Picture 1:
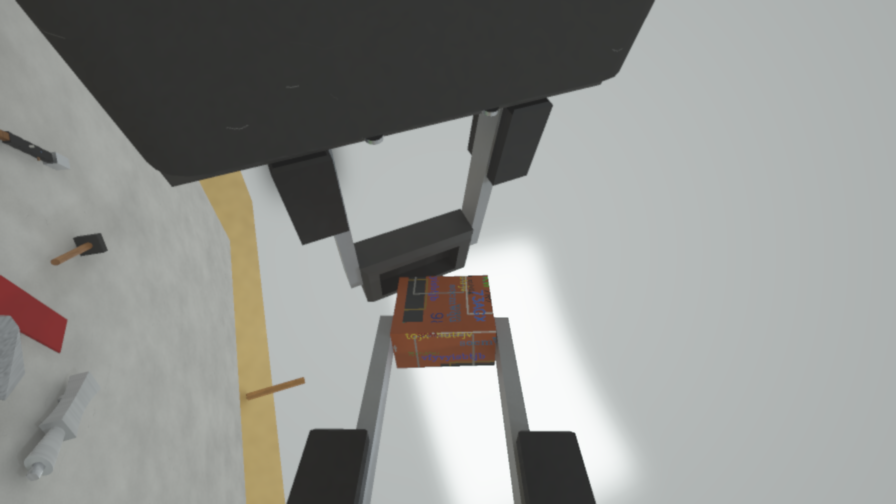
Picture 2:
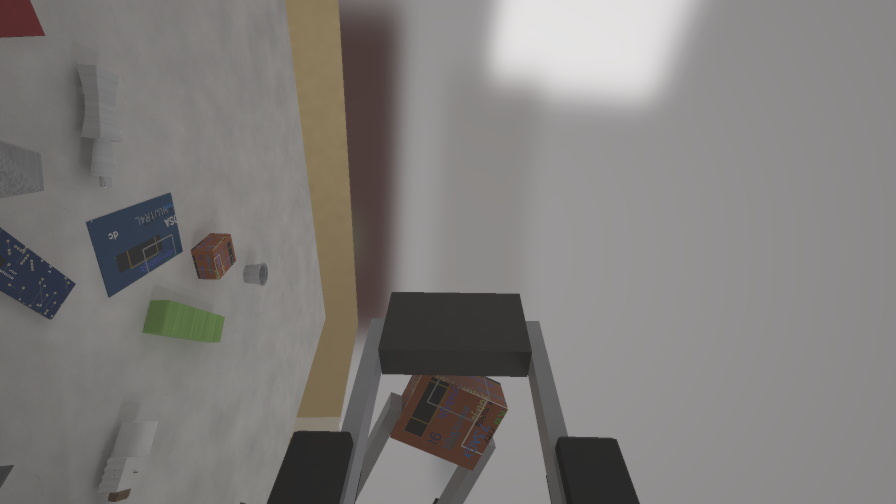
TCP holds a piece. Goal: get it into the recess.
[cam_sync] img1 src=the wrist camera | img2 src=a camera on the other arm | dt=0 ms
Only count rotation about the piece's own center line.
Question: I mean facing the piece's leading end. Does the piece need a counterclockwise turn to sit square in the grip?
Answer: Yes
